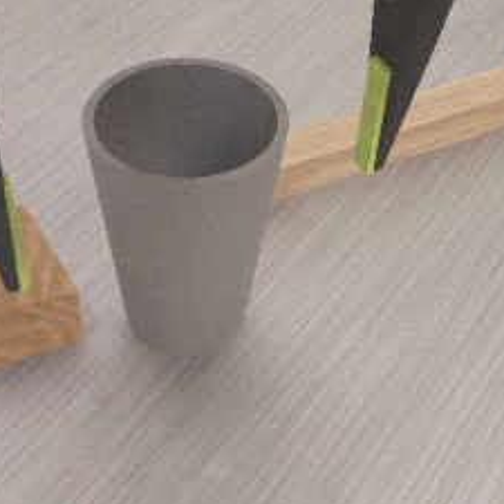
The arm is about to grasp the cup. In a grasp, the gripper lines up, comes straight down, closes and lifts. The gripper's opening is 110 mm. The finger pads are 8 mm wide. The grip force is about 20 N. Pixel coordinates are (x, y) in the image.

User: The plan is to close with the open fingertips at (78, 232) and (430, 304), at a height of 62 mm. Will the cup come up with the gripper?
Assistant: No
